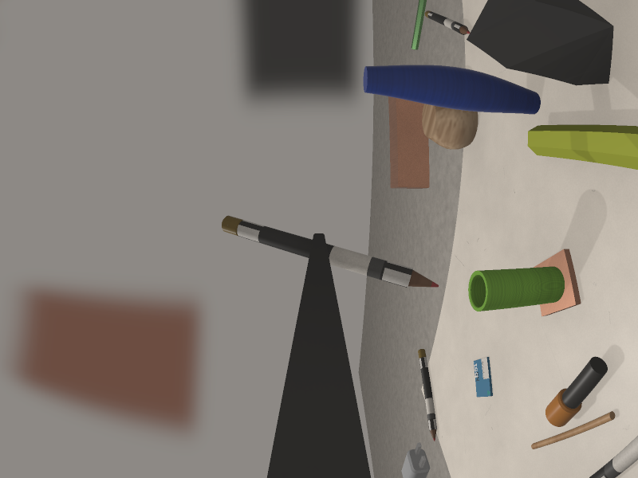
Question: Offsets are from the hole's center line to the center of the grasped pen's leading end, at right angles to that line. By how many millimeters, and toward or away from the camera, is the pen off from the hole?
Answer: 3 mm toward the camera.
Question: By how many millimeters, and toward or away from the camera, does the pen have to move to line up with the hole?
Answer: 3 mm away from the camera.
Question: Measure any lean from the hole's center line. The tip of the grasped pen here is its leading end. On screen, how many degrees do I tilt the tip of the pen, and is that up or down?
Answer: 18°, up
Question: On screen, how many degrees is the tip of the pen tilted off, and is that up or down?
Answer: 18°, down
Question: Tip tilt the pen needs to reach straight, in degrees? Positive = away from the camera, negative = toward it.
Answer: +16°
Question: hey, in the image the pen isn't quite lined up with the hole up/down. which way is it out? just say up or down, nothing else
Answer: up
